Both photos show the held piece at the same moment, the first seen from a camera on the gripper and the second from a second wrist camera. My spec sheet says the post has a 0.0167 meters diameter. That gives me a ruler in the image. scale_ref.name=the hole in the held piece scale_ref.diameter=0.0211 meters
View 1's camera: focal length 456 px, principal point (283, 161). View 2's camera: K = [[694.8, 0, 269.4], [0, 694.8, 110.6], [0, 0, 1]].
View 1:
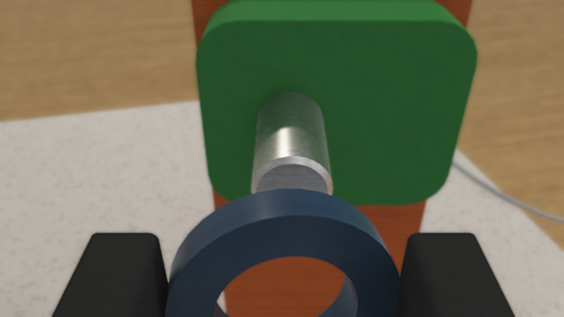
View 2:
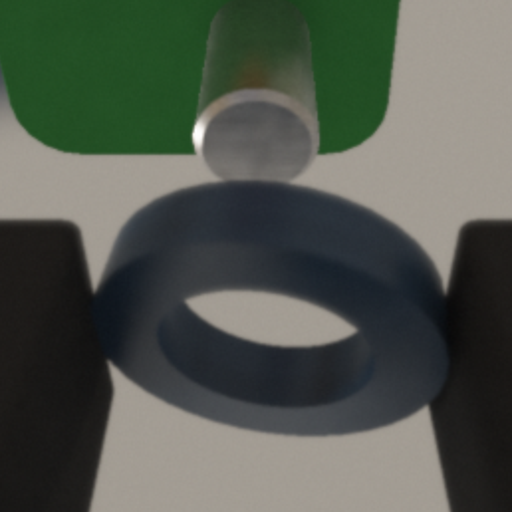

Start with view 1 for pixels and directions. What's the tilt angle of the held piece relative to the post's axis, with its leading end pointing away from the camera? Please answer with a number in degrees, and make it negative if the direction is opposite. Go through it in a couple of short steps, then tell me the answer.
If it were straight, the held piece would be seen about 49° from end-on
It's seen about 42° from end-on
Its back end leans 49 - 42 = 7° towards the camera, so its leading end points away from the camera
Answer: 7
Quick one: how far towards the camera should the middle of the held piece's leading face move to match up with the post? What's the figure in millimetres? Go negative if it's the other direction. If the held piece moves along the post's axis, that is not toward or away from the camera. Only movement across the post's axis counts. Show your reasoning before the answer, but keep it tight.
View 1: leading end at (280, 281), post at (292, 193)
View 2: leading end at (274, 292), post at (256, 146)
Let g be the gap along the axis, d the offset away from view 1's camera, and s the offset to the right in view 1
s ≈ -2.2 mm
In view 1 it looks 13.9 mm out along the axis: 0.62 g + 0.78 d + 0.02 s = 13.9
In view 2 it looks 15.0 mm out along the axis: 0.61 g - 0.79 d + 0.03 s = 15.0
Solving: g = 23.6 mm, d = -0.9 mm
Answer: -0.9
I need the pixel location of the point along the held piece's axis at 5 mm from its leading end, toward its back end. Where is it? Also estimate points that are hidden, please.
(284, 304)
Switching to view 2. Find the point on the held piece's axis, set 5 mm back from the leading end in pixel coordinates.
(267, 335)
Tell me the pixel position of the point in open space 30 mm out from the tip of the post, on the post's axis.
(251, 338)
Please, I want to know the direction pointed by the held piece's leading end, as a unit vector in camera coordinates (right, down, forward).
[0.14, -0.66, 0.74]
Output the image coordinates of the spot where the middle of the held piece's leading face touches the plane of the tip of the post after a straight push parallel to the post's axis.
(273, 152)
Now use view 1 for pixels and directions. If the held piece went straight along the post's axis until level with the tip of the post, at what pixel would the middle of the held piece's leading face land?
(281, 189)
